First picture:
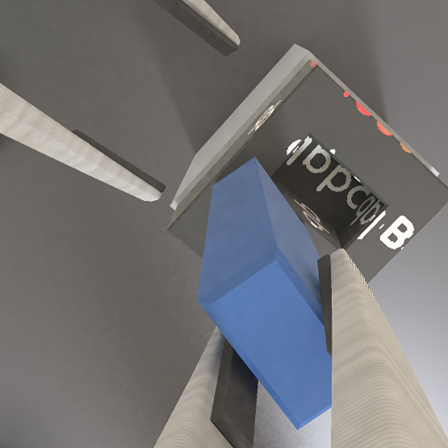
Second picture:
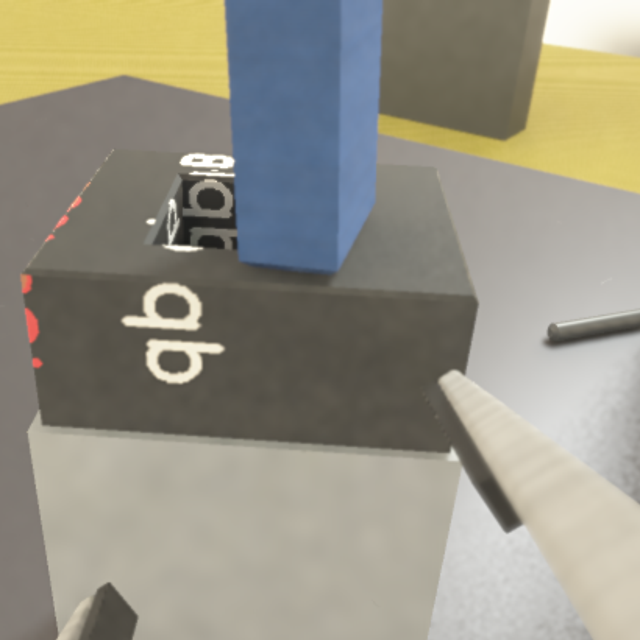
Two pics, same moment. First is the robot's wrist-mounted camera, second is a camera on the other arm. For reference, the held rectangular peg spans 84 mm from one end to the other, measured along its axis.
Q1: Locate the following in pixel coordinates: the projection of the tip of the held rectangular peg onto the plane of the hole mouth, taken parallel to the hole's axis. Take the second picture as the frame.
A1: (311, 241)

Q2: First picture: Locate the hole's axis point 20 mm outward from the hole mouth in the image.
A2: (334, 215)

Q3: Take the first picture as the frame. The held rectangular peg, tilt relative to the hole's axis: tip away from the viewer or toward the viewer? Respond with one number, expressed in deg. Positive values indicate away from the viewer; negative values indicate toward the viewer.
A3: 2

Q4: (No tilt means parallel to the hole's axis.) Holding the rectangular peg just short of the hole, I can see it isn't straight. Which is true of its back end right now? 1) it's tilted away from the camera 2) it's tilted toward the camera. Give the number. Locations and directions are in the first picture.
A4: 2

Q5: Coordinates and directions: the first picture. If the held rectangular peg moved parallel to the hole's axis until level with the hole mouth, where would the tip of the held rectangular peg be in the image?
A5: (260, 207)

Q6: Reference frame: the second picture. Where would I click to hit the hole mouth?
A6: (221, 208)

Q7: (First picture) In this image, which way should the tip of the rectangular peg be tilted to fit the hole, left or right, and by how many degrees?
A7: Right, 3 degrees

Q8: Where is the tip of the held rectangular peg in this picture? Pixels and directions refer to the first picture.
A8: (260, 207)

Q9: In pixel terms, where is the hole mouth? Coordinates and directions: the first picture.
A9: (325, 194)

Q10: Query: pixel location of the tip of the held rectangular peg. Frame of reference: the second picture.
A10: (311, 237)

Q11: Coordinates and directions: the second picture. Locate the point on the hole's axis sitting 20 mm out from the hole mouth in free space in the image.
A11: (221, 75)

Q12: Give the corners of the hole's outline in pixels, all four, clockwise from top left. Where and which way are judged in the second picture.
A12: (181, 175), (281, 180), (269, 249), (150, 242)

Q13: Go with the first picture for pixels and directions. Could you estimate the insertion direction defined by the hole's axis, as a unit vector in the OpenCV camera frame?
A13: [-0.04, -0.24, 0.97]

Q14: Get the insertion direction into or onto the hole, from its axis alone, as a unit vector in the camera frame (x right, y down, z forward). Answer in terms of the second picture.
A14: [-0.04, 0.85, 0.53]

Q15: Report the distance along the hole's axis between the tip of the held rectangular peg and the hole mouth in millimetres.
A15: 0.7 mm

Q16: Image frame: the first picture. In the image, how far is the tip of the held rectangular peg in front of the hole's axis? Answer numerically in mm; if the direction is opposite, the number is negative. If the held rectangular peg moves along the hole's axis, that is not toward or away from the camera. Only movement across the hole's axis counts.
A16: -0.1

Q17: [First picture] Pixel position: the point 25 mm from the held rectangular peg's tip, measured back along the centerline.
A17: (265, 232)

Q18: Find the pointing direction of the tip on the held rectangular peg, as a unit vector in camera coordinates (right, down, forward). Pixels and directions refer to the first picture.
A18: [-0.09, -0.19, 0.98]

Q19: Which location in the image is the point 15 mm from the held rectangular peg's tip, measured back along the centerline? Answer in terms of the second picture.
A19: (311, 133)

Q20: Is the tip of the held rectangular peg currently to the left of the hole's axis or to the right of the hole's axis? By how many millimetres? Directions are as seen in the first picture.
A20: 17.7 mm left

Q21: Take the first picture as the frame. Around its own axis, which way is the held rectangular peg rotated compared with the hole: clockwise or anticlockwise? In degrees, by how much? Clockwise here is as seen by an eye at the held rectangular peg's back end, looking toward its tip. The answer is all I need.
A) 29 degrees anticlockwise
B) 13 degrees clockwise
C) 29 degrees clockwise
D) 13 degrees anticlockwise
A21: B

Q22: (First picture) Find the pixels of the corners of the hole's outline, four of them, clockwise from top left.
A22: (308, 136), (385, 205), (342, 249), (265, 183)
